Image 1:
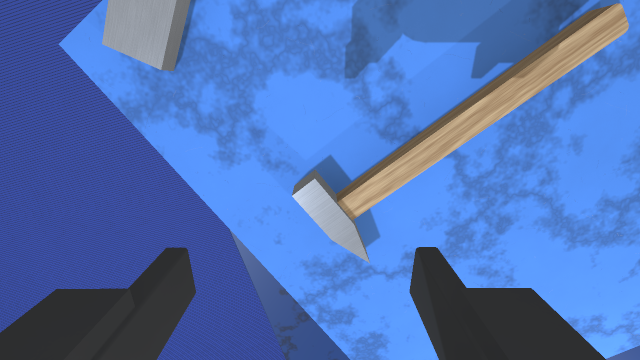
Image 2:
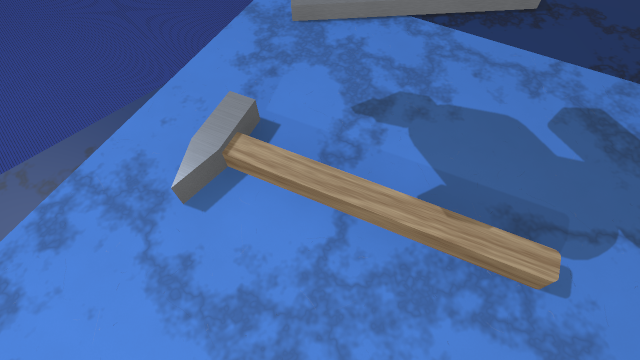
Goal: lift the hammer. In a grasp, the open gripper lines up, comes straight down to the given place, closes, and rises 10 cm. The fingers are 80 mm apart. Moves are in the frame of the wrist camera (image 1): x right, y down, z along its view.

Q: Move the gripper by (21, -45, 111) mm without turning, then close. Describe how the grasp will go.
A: A finger hits the hammer on the way in.

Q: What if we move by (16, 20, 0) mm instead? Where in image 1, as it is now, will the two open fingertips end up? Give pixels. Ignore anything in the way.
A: (237, 323) and (454, 322)
